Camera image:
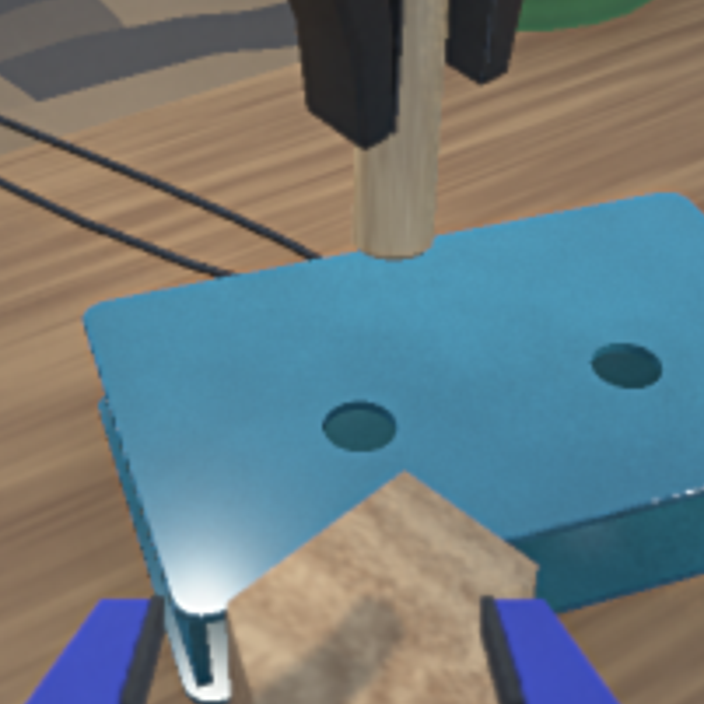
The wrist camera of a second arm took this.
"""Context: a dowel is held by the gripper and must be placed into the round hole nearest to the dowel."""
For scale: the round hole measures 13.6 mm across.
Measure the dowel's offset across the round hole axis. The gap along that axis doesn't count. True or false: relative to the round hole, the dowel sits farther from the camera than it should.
True
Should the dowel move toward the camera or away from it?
toward
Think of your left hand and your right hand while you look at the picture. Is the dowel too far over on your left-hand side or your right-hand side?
It's too far over on the right-hand side.
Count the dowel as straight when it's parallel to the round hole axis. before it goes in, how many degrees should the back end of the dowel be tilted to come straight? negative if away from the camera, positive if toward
+13.2°
